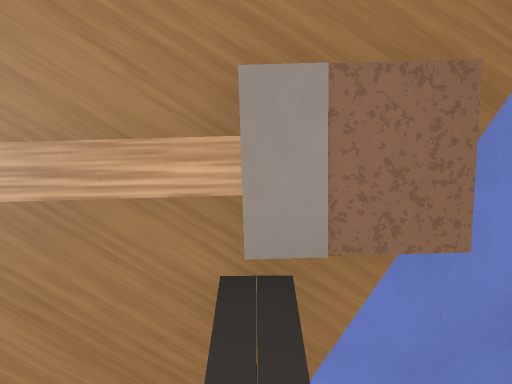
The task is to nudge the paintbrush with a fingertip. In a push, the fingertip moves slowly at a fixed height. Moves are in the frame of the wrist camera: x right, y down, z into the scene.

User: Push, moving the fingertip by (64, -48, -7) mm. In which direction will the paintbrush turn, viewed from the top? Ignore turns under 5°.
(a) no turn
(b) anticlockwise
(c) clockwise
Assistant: b

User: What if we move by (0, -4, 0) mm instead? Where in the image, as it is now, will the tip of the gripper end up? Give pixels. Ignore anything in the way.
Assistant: (256, 289)
